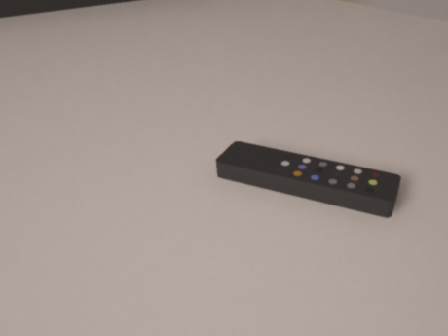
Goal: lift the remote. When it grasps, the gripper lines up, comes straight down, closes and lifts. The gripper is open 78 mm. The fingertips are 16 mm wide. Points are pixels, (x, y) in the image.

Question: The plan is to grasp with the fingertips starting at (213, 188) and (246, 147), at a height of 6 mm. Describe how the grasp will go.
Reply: It's held firmly, and lifts cleanly.
